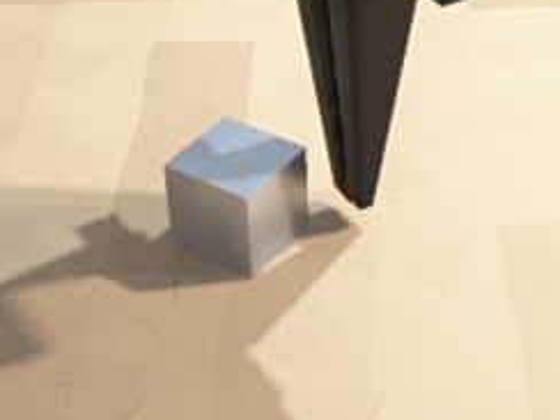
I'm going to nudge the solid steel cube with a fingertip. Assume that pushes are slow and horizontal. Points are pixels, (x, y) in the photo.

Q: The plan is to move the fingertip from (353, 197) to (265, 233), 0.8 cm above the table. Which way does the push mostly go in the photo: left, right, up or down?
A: left

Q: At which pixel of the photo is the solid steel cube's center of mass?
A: (238, 196)

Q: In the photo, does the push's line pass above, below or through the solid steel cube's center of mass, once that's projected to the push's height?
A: Below it

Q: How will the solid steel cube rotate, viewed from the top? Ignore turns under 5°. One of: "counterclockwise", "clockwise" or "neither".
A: clockwise
